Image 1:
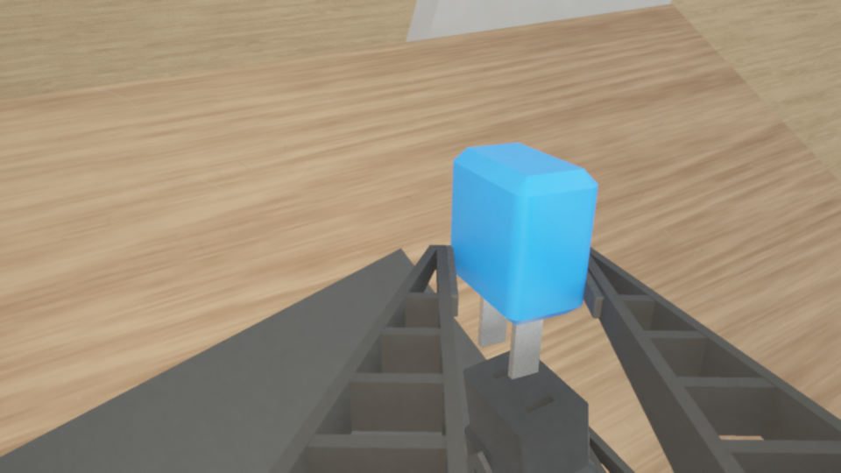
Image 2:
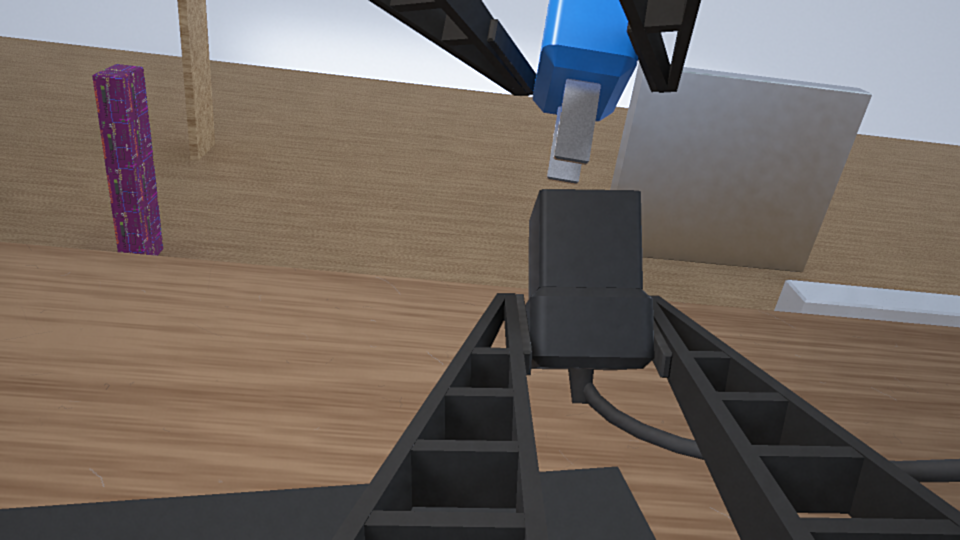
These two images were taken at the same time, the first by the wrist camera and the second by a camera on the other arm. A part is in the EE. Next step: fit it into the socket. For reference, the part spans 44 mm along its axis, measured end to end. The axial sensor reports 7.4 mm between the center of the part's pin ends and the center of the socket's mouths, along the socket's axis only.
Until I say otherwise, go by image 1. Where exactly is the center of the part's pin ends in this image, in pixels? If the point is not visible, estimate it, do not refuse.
[506, 358]

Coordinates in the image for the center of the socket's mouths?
[522, 387]

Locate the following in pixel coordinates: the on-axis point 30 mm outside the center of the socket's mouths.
[513, 267]

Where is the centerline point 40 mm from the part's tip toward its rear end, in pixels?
[520, 179]

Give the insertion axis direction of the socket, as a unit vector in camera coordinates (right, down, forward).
[0.13, 0.89, 0.43]

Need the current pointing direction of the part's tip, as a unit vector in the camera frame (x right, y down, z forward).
[-0.01, 0.93, 0.38]

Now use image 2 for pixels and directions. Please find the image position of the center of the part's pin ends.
[566, 172]

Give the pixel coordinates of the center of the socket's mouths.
[579, 208]

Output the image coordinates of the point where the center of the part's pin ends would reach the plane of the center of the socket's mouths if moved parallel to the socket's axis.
[566, 210]

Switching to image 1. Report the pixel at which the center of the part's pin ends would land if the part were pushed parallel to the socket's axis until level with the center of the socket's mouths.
[508, 385]

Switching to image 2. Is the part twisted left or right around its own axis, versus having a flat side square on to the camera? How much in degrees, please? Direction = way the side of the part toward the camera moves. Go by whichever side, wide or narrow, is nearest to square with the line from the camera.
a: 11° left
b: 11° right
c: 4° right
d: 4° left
c

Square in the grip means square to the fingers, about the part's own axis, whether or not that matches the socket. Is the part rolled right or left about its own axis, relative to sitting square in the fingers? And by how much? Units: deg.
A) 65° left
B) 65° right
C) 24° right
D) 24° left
C

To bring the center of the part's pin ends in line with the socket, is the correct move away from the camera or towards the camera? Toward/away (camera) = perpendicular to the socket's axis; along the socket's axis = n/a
Towards

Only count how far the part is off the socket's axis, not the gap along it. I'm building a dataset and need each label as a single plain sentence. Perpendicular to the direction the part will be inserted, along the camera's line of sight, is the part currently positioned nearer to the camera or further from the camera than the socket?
It is positioned further from the camera.

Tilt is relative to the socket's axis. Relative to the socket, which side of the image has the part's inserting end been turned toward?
Left

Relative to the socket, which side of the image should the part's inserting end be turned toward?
Right

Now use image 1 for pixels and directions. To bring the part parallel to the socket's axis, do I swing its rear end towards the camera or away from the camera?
Towards

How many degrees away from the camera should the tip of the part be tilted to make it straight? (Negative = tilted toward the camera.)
4°
